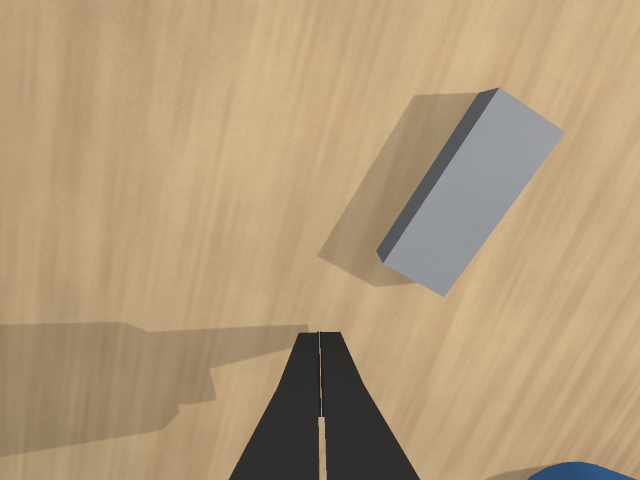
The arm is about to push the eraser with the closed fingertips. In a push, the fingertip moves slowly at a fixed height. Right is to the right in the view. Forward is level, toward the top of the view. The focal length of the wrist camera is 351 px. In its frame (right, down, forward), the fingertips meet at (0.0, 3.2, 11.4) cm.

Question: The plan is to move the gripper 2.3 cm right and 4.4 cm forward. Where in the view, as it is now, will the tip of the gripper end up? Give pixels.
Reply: (400, 205)

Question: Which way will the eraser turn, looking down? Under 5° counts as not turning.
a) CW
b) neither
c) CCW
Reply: a
